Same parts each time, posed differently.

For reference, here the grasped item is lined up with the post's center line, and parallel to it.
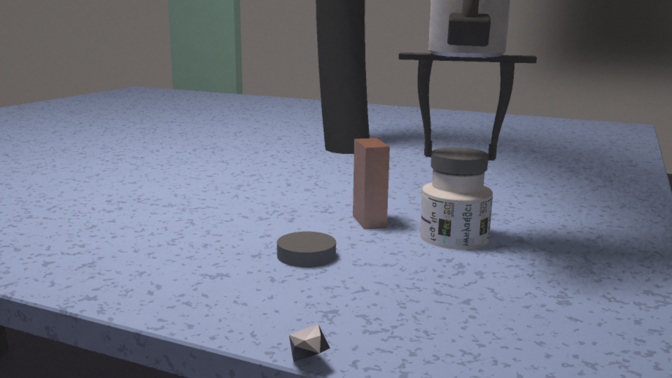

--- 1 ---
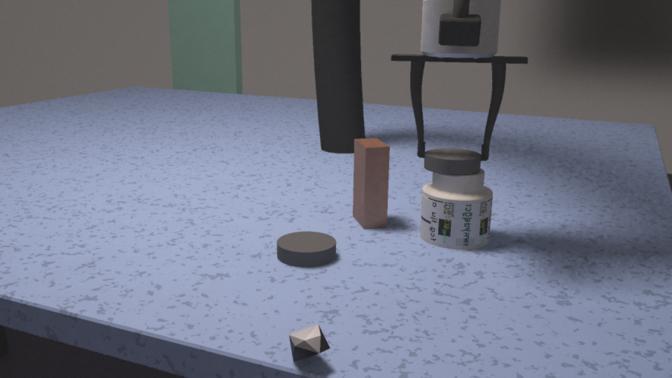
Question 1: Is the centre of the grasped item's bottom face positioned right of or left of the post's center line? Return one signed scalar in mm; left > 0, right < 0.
7
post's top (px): (458, 169)
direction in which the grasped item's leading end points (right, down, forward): [-0.01, 0.97, 0.26]

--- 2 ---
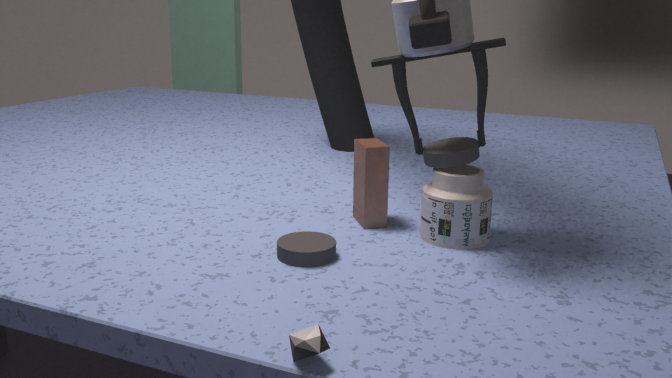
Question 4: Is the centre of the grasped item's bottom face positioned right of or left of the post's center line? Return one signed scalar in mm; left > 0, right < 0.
8
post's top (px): (458, 169)
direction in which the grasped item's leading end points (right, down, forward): [0.19, 0.93, 0.31]
